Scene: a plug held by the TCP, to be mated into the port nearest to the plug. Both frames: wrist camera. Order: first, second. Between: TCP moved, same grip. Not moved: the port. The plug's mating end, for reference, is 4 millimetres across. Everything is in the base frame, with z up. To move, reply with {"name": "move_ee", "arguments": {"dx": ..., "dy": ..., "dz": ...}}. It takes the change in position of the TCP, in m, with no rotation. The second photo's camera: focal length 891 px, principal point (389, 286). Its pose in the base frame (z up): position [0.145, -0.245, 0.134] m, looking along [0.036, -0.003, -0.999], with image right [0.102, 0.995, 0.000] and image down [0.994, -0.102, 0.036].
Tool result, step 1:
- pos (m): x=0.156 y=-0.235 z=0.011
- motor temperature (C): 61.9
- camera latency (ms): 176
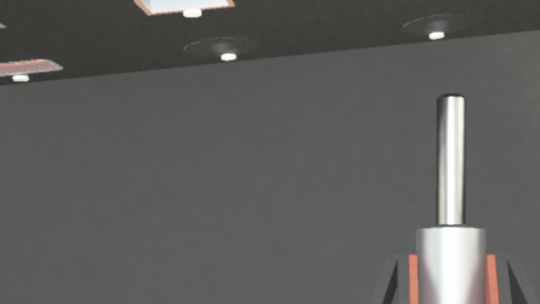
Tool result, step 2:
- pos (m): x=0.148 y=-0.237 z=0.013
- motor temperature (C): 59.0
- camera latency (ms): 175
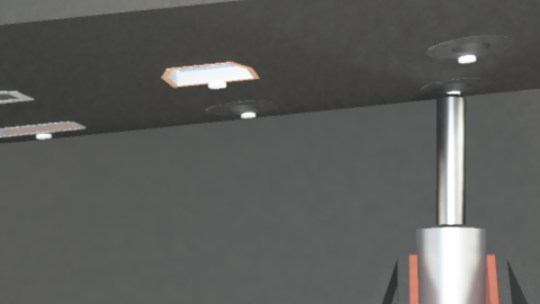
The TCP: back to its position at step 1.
{"name": "move_ee", "arguments": {"dx": 0.008, "dy": 0.002, "dz": -0.002}}
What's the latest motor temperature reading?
59.0 C
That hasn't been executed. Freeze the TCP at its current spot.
{"name": "move_ee", "arguments": {"dx": 0.000, "dy": 0.000, "dz": 0.000}}
